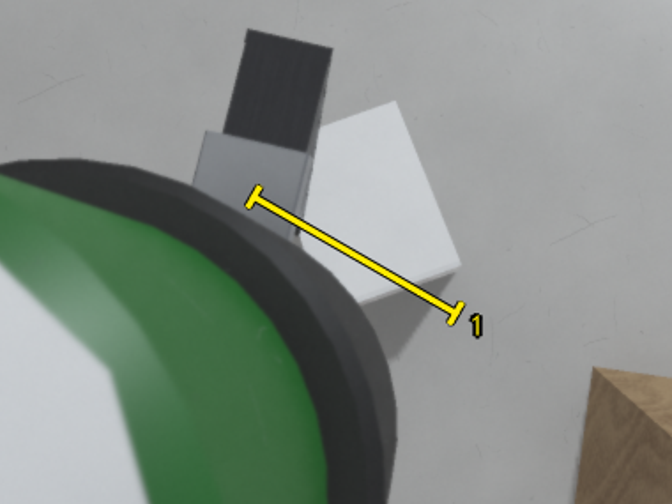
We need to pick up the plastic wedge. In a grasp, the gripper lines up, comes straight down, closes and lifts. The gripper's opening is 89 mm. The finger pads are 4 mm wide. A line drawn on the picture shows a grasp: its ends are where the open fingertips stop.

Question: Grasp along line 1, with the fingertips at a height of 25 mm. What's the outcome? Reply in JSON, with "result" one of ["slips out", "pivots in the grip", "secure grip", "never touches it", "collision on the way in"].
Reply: {"result": "slips out"}
